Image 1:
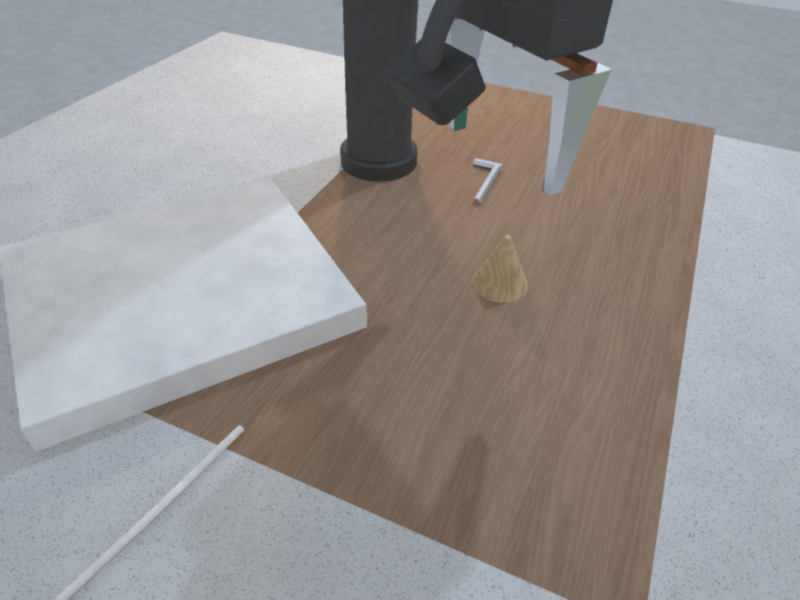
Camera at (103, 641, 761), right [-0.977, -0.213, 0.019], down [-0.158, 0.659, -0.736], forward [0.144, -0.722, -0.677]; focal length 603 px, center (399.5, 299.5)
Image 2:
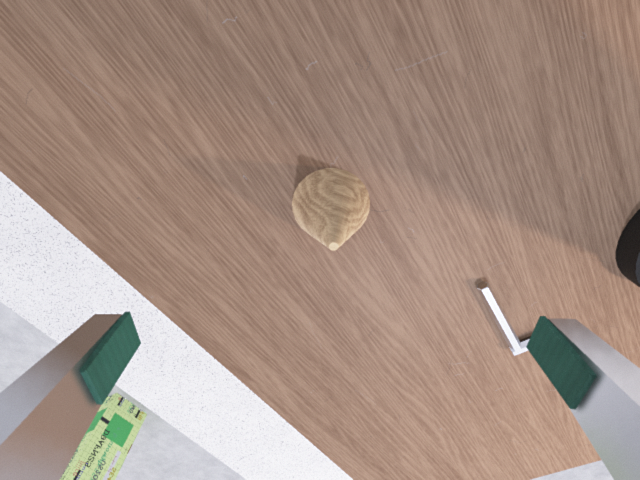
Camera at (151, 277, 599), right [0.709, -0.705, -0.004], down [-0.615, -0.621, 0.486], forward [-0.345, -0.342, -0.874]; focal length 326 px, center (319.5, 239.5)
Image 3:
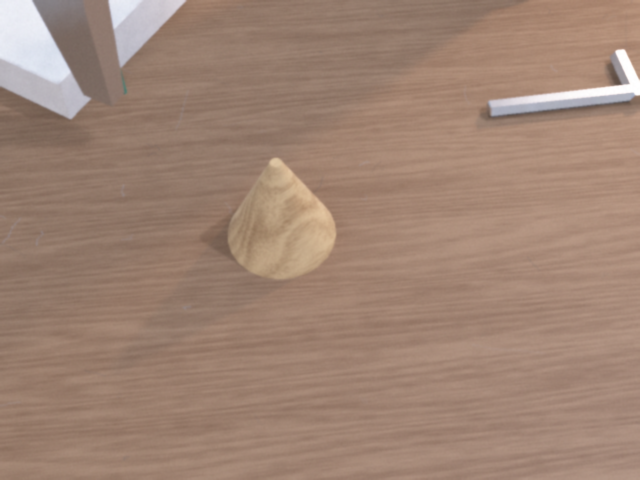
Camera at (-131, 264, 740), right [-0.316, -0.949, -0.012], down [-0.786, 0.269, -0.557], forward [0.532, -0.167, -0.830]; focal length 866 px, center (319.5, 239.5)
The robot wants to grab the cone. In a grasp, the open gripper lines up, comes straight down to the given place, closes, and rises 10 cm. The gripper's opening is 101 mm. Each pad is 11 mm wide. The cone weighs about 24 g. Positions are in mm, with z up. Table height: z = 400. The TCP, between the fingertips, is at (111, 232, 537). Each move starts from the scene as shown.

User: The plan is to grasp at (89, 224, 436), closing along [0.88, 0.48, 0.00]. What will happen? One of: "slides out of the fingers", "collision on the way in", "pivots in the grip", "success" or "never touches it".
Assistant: slides out of the fingers

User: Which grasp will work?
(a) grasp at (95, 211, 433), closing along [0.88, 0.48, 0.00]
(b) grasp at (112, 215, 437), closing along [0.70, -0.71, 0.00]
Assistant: (a)

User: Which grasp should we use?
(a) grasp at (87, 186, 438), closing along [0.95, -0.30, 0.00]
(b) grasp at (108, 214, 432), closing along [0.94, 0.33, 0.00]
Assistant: (b)
